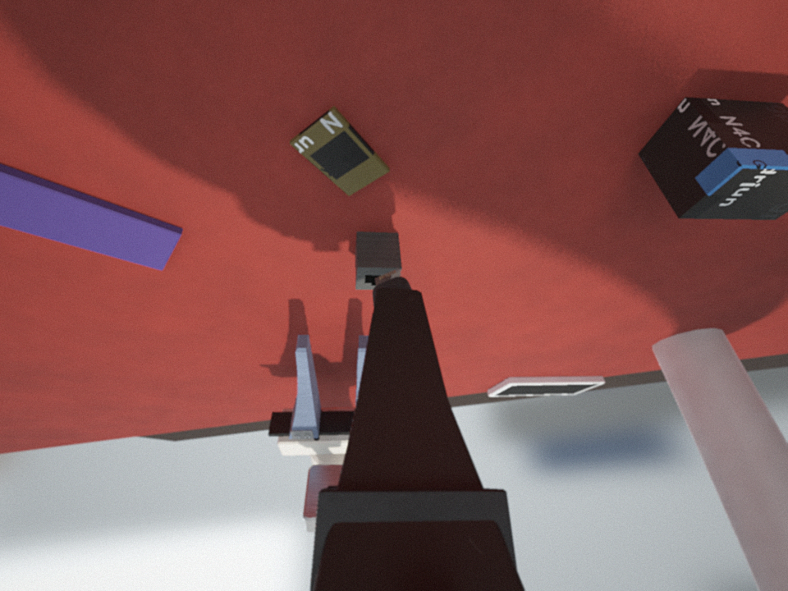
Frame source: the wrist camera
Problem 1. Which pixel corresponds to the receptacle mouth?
(377, 279)
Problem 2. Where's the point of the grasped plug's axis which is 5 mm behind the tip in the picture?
(391, 283)
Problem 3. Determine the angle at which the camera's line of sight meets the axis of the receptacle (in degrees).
58°
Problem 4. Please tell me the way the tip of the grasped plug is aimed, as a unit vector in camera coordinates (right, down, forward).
[-0.10, -0.46, 0.88]
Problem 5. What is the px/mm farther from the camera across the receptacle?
1.1
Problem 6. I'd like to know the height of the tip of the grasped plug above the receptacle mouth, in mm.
4.4 mm
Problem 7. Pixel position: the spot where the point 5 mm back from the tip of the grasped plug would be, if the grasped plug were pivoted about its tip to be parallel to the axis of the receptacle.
(390, 288)
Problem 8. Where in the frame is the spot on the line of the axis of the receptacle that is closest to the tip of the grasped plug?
(378, 287)
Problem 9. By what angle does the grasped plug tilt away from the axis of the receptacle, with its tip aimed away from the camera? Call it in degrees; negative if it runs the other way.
33
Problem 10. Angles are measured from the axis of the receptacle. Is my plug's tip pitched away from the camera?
Yes.
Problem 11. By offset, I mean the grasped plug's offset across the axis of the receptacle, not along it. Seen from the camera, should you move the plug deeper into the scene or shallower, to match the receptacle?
Deeper
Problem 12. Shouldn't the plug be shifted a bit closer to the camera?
No
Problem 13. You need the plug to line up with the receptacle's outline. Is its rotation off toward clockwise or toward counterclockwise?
It's off toward counterclockwise.
